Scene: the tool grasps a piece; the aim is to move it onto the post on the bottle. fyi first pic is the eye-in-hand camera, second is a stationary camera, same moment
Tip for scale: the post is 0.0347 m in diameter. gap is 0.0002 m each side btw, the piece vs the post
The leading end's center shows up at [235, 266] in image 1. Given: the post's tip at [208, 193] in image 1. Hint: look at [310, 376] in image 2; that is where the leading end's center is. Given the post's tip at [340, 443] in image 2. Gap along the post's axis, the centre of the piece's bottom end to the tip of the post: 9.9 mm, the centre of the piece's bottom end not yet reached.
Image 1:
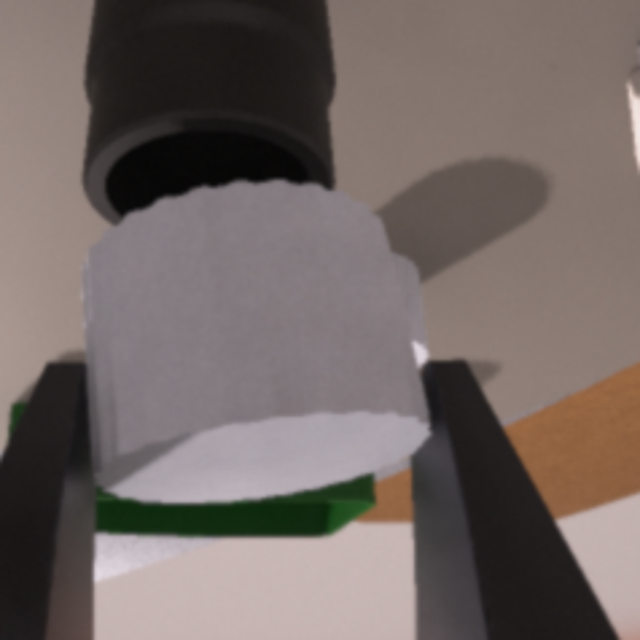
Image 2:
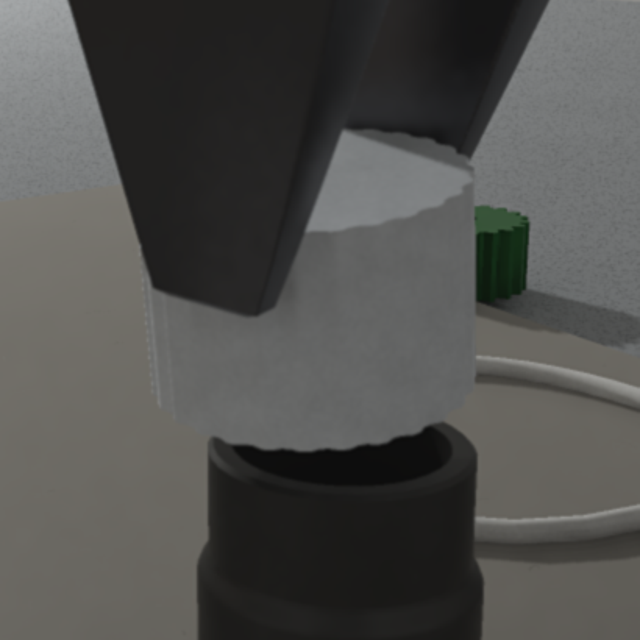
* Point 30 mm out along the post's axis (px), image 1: [206, 405]
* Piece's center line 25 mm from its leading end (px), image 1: [262, 449]
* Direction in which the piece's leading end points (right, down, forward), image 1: [-0.12, -0.85, 0.51]
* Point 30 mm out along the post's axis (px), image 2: [344, 221]
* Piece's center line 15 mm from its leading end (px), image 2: [304, 268]
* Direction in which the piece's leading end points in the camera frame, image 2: [0.12, 0.93, 0.36]
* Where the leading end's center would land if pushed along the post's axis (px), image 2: [309, 447]
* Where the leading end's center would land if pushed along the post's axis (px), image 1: [234, 203]
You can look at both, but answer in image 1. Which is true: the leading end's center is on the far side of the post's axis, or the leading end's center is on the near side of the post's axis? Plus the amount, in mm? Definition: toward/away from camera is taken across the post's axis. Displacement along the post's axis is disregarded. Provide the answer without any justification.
Far side, 2.7 mm
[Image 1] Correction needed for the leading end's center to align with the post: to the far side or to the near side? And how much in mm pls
Near side, 2.7 mm
